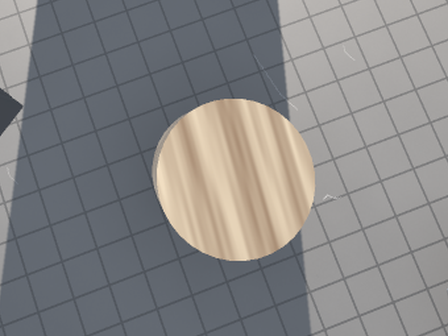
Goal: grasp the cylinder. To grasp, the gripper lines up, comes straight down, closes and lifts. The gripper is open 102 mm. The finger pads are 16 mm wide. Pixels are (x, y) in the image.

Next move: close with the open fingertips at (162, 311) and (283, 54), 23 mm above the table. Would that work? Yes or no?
Yes
